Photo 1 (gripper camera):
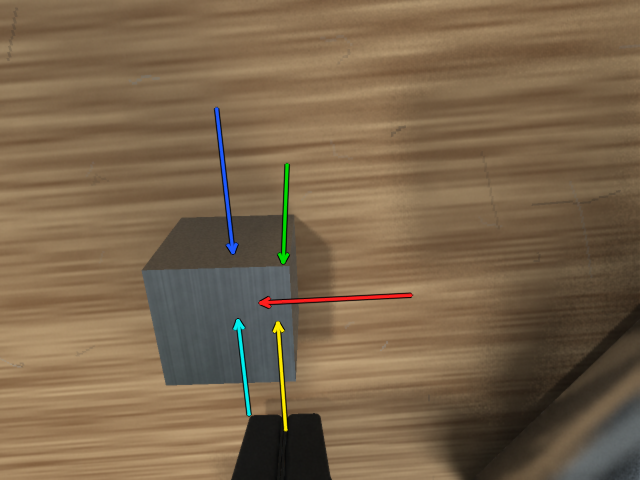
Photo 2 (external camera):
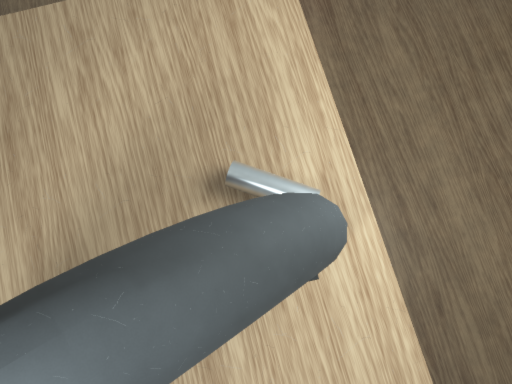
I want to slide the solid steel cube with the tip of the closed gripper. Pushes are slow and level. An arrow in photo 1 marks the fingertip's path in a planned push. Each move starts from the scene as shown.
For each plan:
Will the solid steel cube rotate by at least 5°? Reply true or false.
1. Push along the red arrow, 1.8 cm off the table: false
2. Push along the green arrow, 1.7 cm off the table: true
